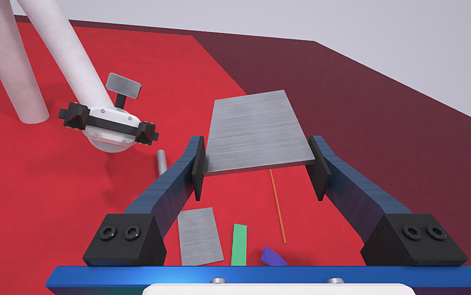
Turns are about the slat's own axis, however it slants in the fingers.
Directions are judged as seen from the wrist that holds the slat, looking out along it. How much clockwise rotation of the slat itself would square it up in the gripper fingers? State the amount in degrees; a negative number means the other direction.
9
